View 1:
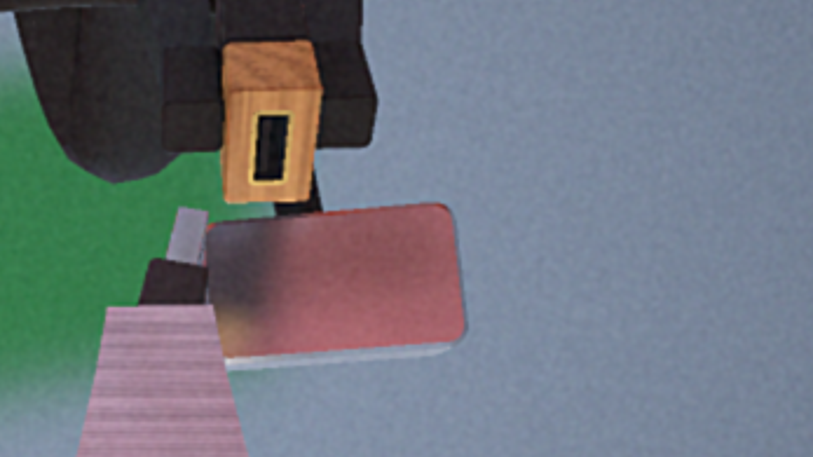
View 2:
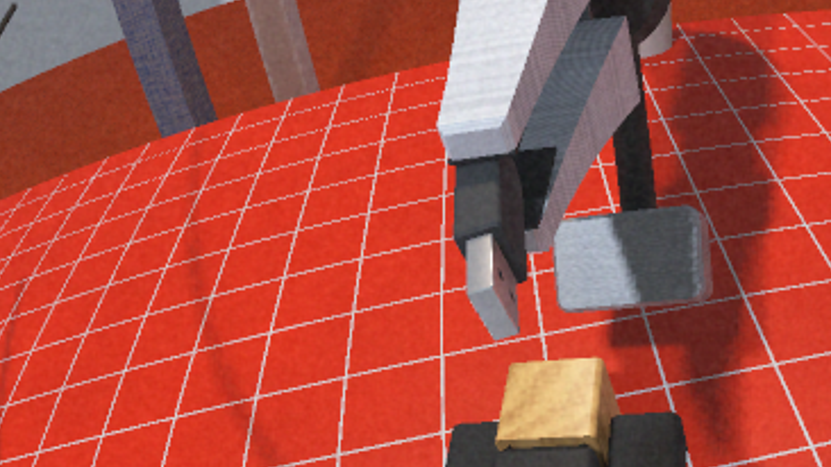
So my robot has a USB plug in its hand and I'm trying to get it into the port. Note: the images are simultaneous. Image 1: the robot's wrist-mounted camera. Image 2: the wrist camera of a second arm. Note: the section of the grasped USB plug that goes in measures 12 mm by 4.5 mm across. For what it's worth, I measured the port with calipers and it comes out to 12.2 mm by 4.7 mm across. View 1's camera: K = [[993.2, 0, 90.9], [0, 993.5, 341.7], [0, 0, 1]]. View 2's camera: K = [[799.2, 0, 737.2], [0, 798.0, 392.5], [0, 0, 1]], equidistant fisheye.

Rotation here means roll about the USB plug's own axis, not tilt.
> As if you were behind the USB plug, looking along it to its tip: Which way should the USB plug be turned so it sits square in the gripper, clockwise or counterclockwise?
Counterclockwise
